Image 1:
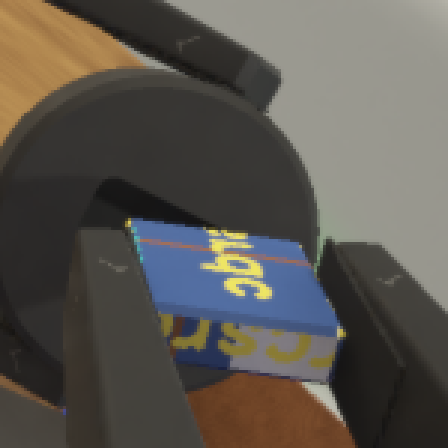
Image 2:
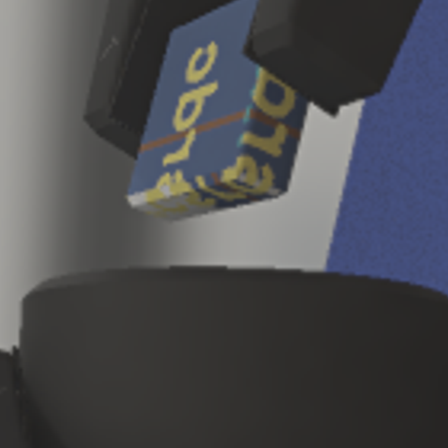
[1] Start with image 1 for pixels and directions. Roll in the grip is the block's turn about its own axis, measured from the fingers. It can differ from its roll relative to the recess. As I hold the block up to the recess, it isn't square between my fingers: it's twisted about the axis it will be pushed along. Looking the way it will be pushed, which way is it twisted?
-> Clockwise
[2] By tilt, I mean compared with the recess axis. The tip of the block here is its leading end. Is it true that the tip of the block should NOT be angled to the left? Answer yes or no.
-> no
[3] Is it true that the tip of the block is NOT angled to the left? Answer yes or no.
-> yes
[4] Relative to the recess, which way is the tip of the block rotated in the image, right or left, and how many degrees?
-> Right, 3 degrees
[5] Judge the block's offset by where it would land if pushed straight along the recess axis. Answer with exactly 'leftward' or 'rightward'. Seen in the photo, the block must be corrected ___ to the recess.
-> leftward
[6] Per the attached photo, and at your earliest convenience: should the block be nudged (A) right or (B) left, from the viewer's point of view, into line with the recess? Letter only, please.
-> B
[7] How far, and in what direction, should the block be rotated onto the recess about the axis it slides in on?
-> 19 degrees clockwise
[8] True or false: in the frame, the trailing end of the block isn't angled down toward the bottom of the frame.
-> False
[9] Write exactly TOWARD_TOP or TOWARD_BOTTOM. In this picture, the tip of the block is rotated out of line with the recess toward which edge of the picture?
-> TOWARD_TOP
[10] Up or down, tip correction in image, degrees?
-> Down 13°
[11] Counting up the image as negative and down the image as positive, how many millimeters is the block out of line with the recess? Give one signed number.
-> -0.9 mm
